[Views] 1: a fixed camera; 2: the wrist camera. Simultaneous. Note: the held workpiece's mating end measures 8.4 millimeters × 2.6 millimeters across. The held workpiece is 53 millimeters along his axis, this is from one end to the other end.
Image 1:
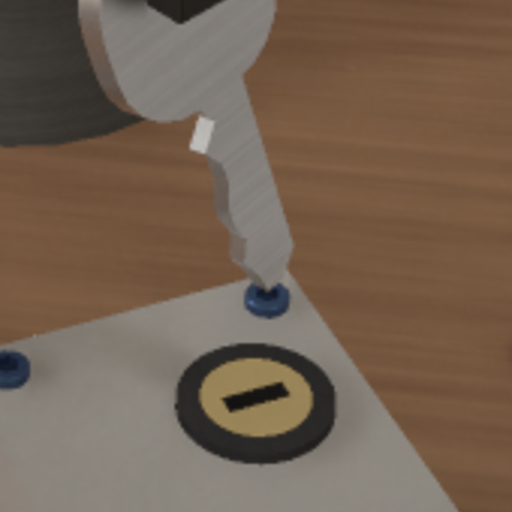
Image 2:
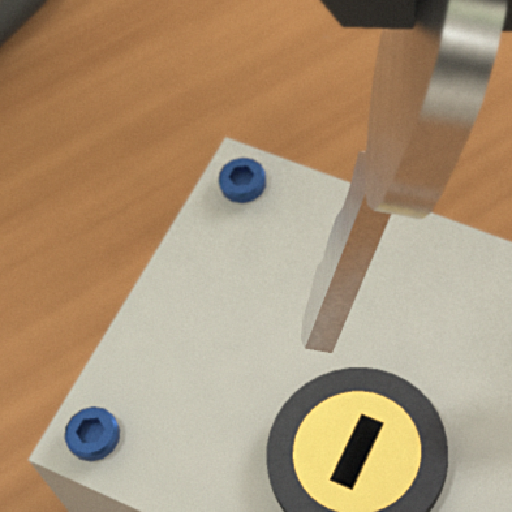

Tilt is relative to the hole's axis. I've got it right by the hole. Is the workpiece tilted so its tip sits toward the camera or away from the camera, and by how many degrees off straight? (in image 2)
Tip toward the camera, 5°
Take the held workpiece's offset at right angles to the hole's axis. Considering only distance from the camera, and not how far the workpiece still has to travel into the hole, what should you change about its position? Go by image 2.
Move it closer to the camera
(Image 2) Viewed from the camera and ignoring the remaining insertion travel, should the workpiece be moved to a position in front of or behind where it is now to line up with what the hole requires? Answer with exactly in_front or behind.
in_front
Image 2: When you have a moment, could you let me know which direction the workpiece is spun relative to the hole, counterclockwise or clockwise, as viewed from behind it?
Counterclockwise
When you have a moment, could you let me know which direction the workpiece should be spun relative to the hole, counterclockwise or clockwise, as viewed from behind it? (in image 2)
Clockwise
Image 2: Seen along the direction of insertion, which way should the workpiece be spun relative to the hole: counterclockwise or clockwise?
It should be spun clockwise.
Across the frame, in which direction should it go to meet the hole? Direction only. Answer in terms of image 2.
right
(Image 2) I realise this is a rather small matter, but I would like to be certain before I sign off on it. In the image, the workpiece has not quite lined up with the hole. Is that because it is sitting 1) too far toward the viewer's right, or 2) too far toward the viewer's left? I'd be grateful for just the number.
2
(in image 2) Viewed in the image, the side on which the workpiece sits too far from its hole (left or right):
Left
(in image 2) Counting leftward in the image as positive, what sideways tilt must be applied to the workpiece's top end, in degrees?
17°
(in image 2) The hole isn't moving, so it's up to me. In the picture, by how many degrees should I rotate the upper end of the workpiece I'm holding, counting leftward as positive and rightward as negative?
17°
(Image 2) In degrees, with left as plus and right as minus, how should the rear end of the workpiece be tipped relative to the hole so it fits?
+17°
